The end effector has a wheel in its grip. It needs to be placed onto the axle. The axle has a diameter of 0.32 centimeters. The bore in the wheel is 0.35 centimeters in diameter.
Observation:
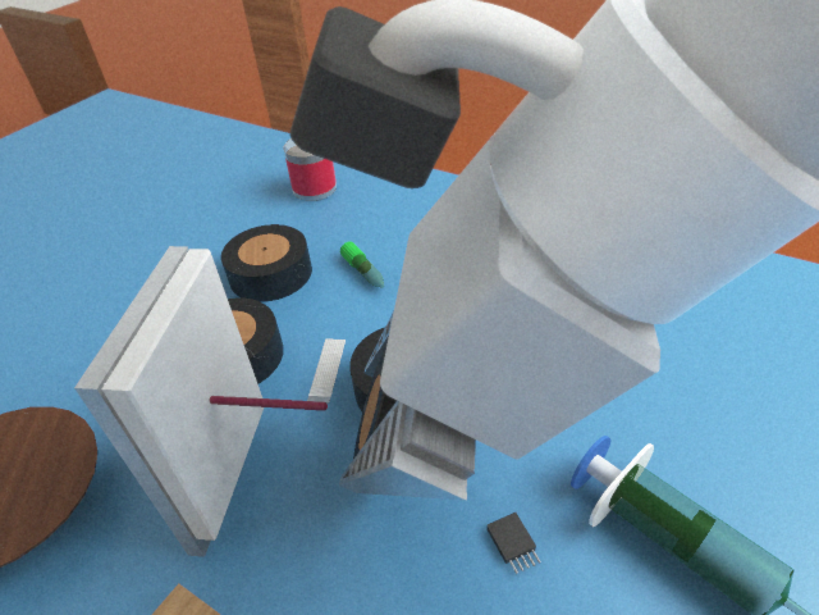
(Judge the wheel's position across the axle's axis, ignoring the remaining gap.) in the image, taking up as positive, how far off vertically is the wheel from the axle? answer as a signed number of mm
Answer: -1.1 mm
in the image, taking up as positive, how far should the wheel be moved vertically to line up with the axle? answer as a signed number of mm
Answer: +1.1 mm
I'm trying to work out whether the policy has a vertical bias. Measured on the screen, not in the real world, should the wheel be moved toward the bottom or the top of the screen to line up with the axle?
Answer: Top
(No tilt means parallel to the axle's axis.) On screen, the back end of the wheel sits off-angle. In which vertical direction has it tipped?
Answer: Down
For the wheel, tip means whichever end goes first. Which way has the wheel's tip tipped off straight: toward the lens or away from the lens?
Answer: Toward the lens, by 17.4°.
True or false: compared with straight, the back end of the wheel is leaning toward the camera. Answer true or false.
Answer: false
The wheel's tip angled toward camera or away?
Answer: toward
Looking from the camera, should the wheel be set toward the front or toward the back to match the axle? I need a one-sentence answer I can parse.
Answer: It should be set toward the front.
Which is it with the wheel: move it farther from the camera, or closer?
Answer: Move it closer to the camera, 23.7 mm.
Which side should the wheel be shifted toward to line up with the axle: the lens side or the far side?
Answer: the lens side
